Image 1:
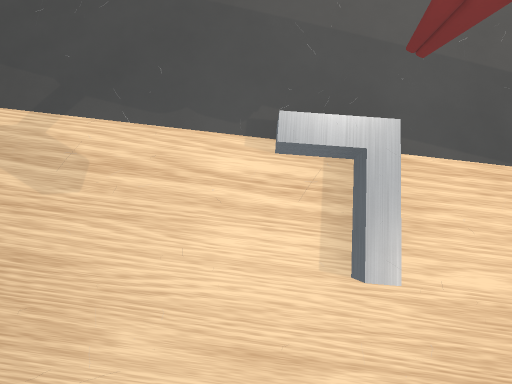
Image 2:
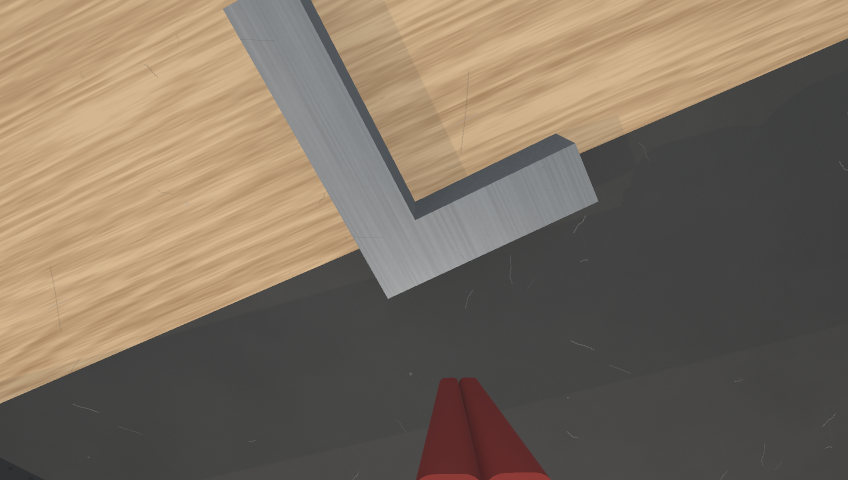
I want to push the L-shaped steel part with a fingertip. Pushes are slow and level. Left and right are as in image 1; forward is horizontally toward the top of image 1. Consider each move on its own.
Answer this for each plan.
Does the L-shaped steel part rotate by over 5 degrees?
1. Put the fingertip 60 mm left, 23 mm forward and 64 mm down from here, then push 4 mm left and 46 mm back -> Yes.
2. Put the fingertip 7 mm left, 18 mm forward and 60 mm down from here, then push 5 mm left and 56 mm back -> No.
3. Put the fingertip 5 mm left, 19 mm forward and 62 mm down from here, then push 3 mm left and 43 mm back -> No.
